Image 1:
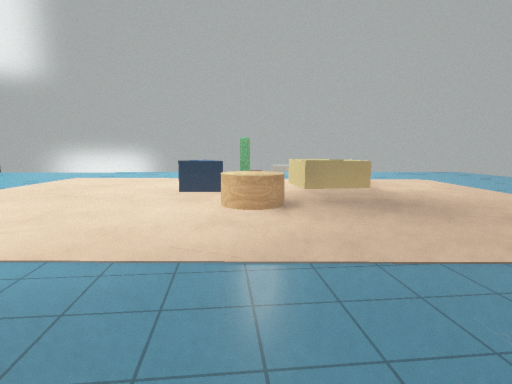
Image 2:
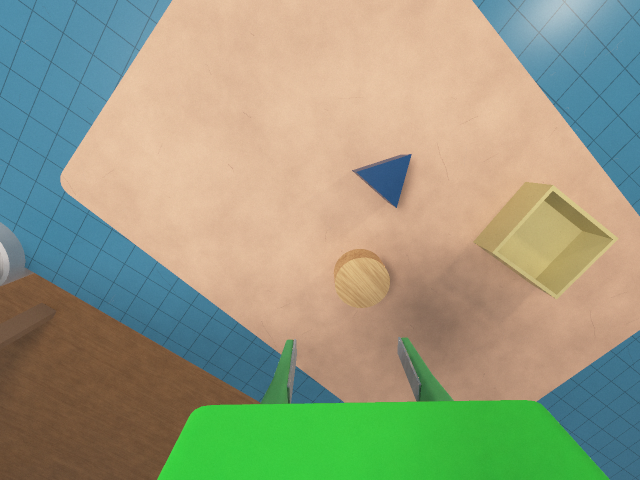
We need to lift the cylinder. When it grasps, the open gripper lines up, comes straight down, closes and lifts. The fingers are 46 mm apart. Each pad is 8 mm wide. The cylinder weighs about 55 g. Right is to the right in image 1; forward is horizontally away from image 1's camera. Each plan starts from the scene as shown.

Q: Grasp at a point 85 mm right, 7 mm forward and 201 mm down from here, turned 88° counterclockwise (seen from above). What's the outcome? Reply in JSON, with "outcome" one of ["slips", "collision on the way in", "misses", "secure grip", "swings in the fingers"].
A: {"outcome": "slips"}

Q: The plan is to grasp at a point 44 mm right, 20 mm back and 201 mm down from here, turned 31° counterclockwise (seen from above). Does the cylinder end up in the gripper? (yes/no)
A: no

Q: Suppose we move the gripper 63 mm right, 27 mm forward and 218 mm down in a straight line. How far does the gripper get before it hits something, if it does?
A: About 188 mm

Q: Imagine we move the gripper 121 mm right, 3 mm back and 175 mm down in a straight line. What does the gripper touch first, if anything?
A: Nothing

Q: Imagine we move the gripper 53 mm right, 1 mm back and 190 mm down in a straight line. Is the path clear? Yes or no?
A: No
